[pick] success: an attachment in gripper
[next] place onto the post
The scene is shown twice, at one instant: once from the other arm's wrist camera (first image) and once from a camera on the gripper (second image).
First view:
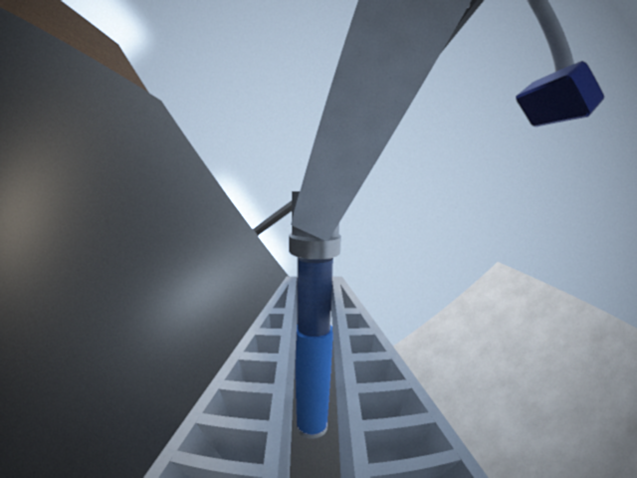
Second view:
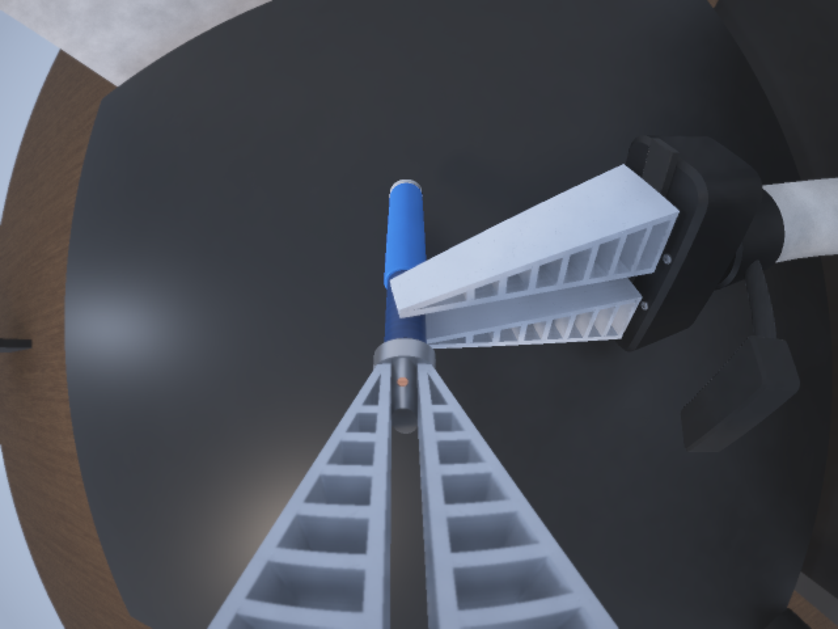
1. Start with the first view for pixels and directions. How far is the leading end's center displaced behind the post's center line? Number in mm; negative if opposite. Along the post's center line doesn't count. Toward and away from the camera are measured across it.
0.3

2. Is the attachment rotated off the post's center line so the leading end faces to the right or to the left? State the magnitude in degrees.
0°

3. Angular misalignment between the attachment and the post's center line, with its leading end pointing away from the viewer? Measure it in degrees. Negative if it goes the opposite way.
0
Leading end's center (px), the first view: (314, 252)
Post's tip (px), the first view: (315, 257)
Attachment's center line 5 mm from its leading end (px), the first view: (314, 241)
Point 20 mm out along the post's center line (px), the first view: (315, 216)
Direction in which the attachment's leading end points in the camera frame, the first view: [-0.02, 0.97, 0.23]
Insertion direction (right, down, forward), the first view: [-0.01, 0.97, 0.24]
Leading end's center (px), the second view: (404, 356)
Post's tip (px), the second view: (405, 350)
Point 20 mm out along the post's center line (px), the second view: (405, 393)
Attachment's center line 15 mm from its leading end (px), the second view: (404, 388)
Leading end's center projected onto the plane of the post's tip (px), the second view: (404, 351)
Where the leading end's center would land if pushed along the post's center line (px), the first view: (314, 257)

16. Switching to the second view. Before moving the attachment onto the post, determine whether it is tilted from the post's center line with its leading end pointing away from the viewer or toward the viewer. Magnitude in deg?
0°

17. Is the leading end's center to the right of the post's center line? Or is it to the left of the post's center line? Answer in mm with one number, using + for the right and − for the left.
-0.3

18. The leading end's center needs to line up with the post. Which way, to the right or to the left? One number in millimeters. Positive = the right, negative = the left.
0.3
